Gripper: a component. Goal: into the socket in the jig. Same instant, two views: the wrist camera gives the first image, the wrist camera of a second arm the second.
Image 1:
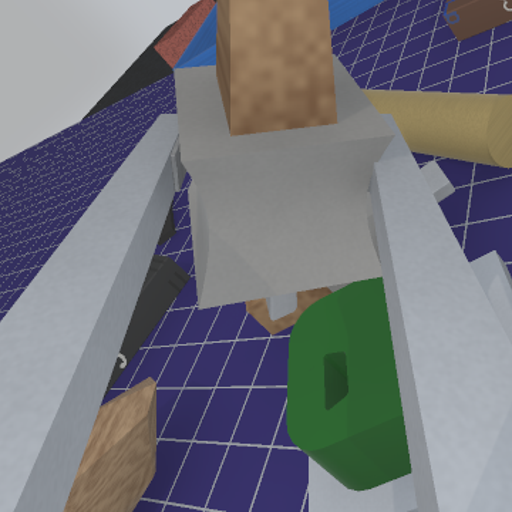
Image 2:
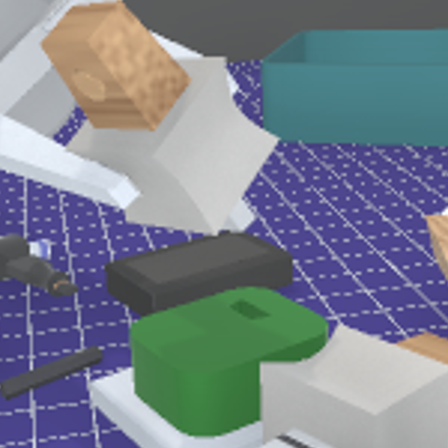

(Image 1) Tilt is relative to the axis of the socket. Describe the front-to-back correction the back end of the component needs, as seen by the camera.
Leaning away from the camera
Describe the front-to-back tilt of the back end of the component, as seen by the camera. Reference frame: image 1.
Leaning toward the camera
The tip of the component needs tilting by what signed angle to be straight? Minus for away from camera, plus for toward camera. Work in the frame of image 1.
+20°
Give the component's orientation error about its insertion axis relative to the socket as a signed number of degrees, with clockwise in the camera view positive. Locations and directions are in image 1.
-14°
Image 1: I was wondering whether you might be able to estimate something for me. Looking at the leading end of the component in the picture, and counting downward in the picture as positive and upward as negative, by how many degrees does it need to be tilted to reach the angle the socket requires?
-29°
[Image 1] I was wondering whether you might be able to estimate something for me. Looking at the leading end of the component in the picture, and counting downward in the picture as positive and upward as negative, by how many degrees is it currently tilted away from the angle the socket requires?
+29°
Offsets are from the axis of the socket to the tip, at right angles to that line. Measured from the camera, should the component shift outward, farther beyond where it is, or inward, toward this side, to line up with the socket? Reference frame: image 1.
Outward
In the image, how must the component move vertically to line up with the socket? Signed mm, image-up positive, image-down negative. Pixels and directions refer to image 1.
-3.6 mm
